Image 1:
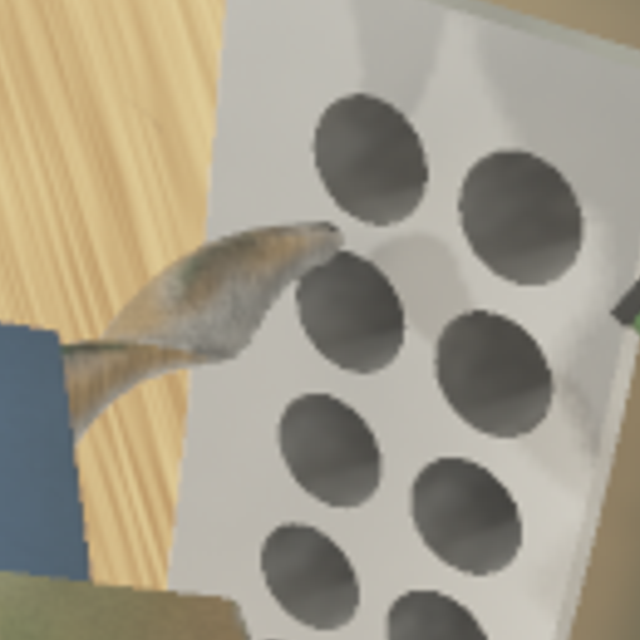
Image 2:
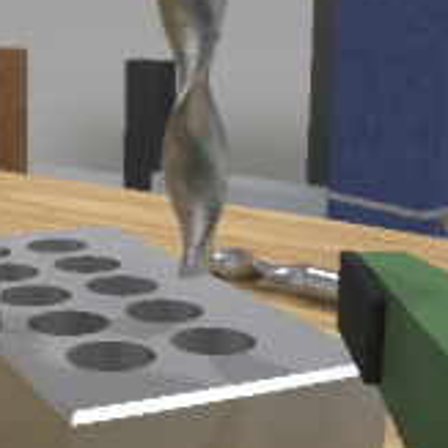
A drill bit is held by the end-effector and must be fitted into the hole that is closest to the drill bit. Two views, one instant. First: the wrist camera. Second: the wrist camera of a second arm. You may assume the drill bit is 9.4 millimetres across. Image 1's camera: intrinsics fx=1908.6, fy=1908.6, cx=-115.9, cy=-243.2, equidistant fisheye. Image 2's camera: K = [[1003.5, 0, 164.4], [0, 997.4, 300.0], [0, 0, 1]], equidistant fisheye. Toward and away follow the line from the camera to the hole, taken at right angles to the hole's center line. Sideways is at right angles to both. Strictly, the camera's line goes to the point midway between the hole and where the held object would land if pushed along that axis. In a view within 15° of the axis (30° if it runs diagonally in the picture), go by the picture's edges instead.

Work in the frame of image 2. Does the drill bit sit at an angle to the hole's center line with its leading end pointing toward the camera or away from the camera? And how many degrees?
0 degrees

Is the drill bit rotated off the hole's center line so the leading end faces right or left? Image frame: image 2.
Right

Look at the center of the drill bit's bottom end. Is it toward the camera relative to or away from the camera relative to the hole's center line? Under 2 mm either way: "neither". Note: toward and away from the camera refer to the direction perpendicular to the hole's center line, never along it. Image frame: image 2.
Away

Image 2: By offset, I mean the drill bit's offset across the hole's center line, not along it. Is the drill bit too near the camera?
No

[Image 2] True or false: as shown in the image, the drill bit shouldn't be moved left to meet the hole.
True

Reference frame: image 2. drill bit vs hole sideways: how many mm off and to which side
2.4 mm, left
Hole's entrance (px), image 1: x=369, y=160
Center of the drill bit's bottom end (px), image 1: x=302, y=246
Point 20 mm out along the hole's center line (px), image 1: x=226, y=238
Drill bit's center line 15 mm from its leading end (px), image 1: x=195, y=316
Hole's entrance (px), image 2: x=212, y=340
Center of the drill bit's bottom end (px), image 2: x=198, y=270
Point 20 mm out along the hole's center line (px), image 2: x=217, y=199
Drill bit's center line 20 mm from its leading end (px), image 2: x=194, y=128
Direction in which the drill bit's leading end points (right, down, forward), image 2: [0.03, 0.96, 0.29]
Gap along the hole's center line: 8.9 mm
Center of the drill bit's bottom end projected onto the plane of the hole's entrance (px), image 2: x=196, y=330
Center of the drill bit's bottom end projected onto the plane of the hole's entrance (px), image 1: x=362, y=211
